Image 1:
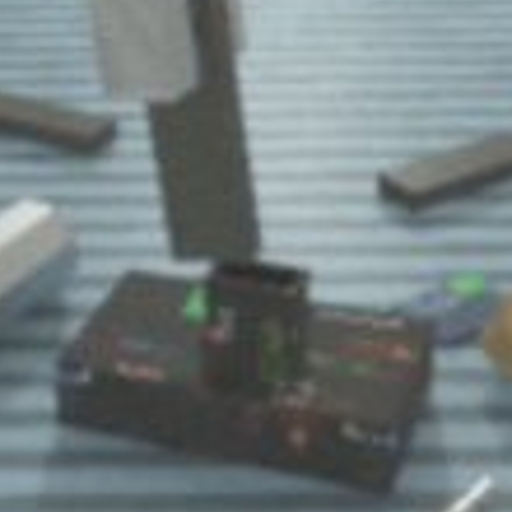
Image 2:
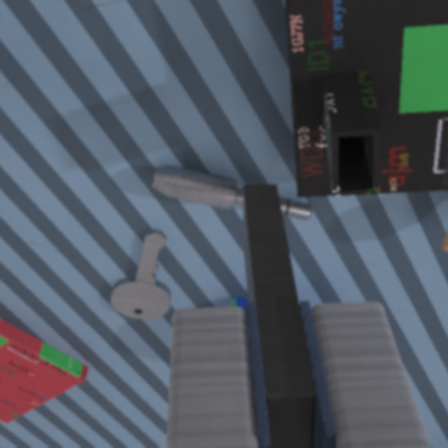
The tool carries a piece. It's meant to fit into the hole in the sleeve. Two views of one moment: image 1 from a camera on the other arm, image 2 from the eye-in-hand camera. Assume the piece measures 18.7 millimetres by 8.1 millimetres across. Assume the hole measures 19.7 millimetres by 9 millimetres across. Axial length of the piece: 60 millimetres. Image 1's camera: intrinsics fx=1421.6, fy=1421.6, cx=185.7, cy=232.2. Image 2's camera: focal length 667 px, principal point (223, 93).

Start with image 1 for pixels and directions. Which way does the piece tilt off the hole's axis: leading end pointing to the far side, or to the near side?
near side
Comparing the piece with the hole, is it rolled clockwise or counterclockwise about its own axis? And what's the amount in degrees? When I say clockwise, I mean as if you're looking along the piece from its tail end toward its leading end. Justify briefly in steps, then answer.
Across its leading end, its midline runs from (181, 256) to (254, 258)
Matched to the hole, that would run from (180, 257) to (256, 256)
So it's rolled about 5° clockwise
Answer: clockwise, 5°
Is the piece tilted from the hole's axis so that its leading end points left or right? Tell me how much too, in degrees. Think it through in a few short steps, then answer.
Leading end at (217, 257)
30 mm back along its center line: (196, 126)
If it were straight, that would be at (217, 132)
The difference has a component of 21.5 px left
At about 4.76 px/mm, that's 21.5 / 4.76 = 4.5 mm
Its tail end leans asin(4.5 / 30) = 9° that way, so its leading end points right
Answer: right, 9°
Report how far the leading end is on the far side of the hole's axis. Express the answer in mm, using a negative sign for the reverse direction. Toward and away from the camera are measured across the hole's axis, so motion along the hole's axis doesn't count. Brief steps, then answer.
Image 1: leading end at (217, 257), hole at (257, 272)
Image 2: leading end at (259, 215), hole at (355, 164)
Let g be the gap along the axis, d the offset away from image 1's camera, and s the offset to the right in image 1
s ≈ -9.0 mm
In image 1 it looks 3.3 mm out along the axis: 0.86 g + 0.5 d + 0.01 s = 3.3
In image 2 it looks -25.0 mm across the axis (right is positive): 0.98 d + 0.18 s = -25.0
Solving: g = 17.8 mm, d = -23.9 mm
Answer: -23.9
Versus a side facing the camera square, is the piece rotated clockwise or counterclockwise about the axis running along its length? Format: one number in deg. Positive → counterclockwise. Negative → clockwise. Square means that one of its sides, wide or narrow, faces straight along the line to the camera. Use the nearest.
-28
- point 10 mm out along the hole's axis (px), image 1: (257, 236)
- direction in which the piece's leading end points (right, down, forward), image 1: [0.15, 0.93, 0.33]
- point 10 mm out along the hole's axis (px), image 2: (360, 191)
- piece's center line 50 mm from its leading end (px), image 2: (282, 383)
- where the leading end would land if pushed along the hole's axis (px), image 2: (259, 165)
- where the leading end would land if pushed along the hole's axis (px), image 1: (217, 325)
